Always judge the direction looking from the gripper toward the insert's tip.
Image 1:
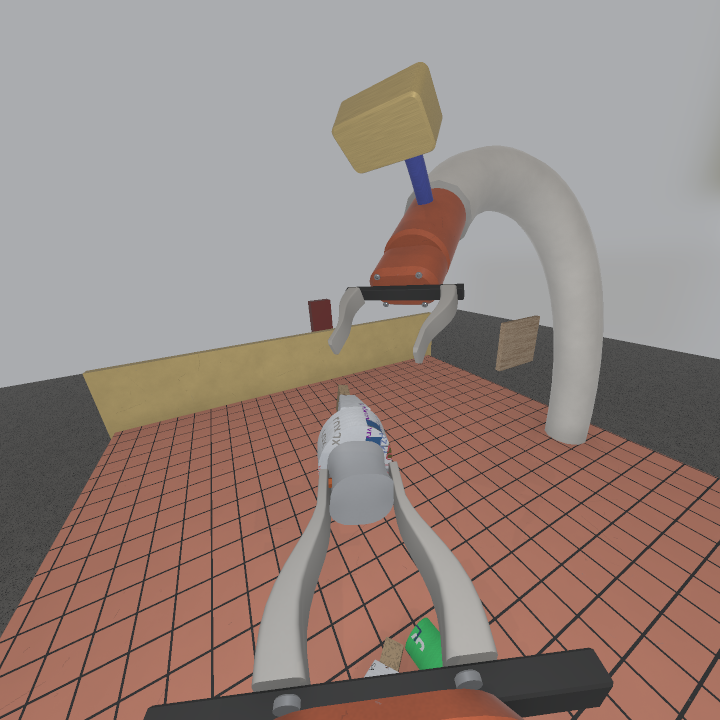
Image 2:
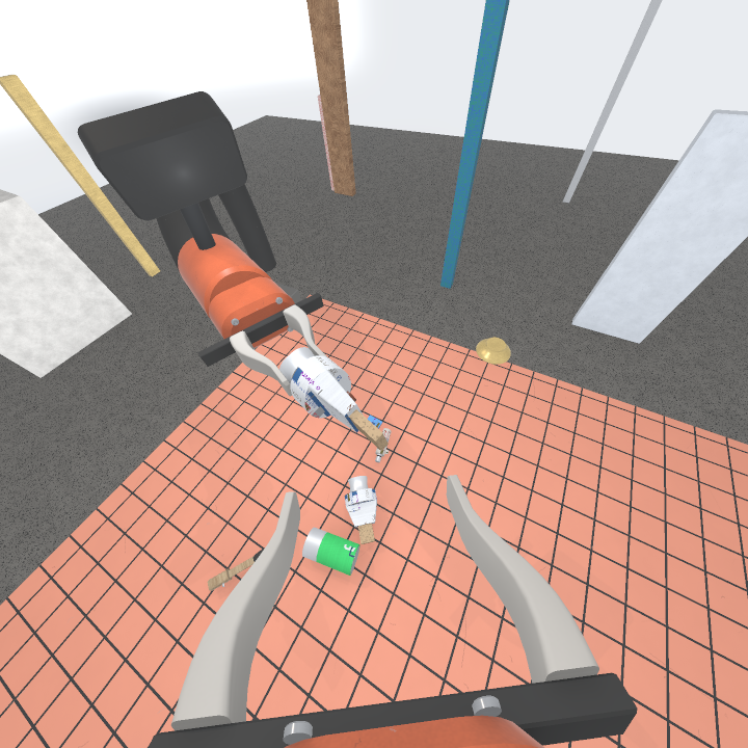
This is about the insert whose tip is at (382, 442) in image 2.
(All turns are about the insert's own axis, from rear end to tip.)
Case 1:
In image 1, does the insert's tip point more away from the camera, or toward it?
away

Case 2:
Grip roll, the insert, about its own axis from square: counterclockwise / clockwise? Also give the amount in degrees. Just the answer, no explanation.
11 degrees clockwise

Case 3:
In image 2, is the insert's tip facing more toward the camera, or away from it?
toward

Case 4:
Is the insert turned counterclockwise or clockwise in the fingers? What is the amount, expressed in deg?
11 degrees clockwise
